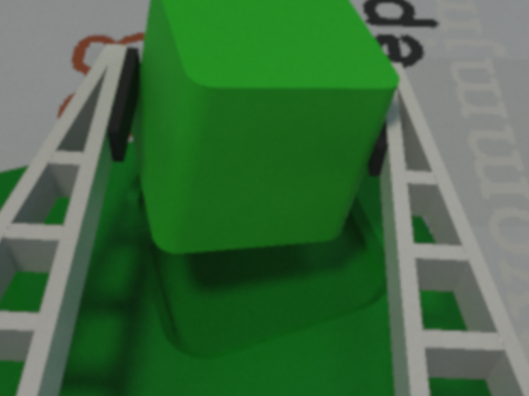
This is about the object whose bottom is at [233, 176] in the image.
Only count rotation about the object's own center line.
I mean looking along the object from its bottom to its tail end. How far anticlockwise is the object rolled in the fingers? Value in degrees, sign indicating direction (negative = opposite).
-18
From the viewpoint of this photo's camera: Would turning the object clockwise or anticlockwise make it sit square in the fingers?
Clockwise
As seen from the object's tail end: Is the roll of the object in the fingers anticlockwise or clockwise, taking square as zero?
Anticlockwise
